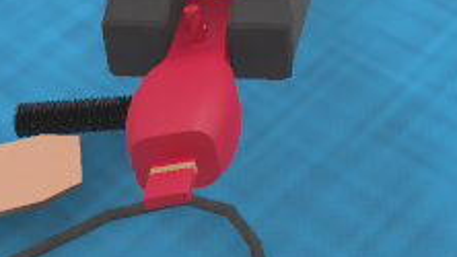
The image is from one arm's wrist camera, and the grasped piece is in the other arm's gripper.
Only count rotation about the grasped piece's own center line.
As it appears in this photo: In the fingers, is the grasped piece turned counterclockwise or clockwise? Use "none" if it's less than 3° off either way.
Counterclockwise
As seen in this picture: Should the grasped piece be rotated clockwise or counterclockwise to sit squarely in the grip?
Clockwise
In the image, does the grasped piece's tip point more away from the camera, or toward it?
Toward
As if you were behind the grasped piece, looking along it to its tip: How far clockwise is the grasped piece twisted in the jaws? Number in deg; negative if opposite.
11
